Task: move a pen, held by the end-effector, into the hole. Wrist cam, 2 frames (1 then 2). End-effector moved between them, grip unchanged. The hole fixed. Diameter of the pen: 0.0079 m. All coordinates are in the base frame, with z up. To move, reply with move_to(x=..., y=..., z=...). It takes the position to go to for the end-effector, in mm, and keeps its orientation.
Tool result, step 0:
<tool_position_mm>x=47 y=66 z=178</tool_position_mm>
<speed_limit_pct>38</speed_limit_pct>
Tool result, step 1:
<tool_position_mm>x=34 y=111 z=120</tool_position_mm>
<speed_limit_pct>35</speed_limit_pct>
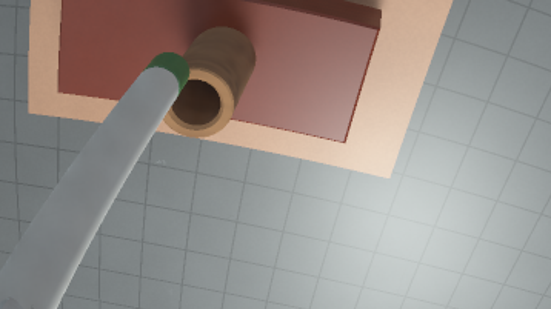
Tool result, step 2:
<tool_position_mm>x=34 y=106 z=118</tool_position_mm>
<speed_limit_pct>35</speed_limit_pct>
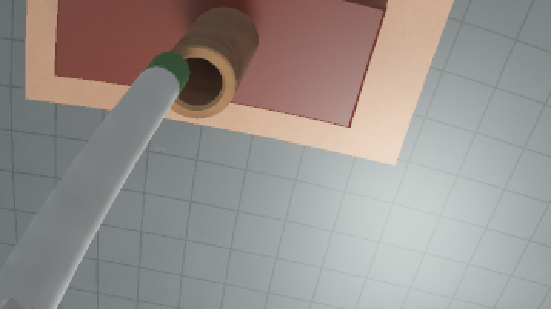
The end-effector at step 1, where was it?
x=34 y=111 z=120
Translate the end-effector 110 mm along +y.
move_to(x=34, y=216, z=118)
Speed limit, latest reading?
35%
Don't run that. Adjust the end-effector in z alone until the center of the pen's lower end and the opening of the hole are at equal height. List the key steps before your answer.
Now at x=34 y=106 z=118
Move by x=0 y=0 z=-3
x: 34 + 0 = 34
y: 106 + 0 = 106
z: 118 - 3 = 115
So: move_to(x=34, y=106, z=115)
